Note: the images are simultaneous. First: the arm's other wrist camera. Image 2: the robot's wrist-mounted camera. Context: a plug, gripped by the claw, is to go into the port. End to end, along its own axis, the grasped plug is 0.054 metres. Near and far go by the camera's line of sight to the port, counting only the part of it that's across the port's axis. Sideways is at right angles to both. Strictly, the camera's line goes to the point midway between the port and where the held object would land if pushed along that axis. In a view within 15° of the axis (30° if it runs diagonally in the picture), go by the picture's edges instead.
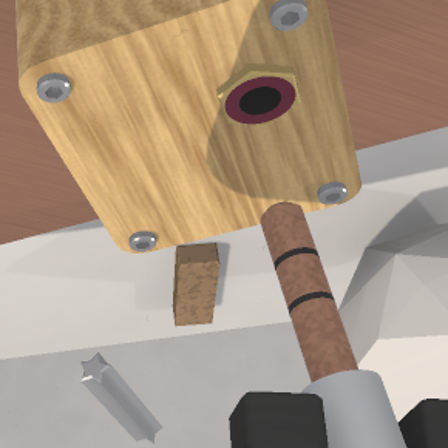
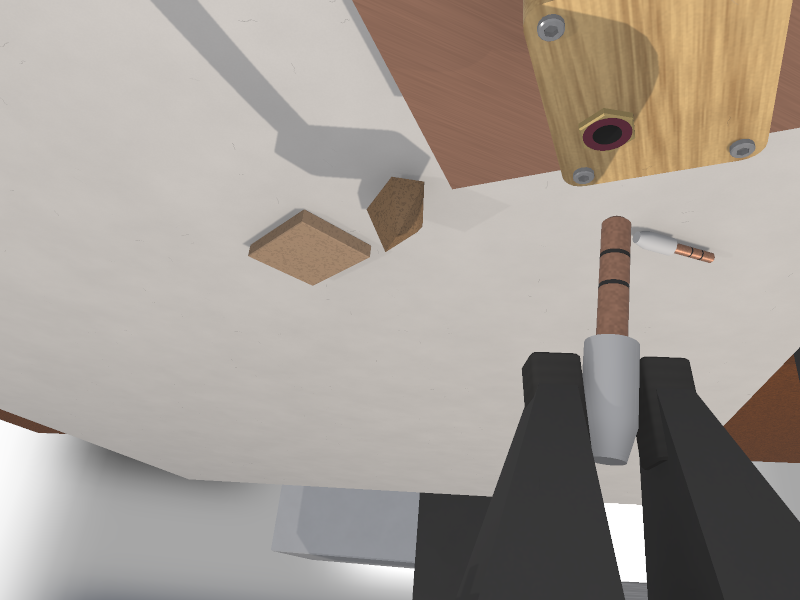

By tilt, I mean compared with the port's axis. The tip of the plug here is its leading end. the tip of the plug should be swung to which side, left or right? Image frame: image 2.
left

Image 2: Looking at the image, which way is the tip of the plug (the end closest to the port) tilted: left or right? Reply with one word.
right

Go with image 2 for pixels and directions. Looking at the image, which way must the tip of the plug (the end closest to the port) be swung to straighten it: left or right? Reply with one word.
left

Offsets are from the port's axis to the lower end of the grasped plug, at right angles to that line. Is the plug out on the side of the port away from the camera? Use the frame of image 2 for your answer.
Yes
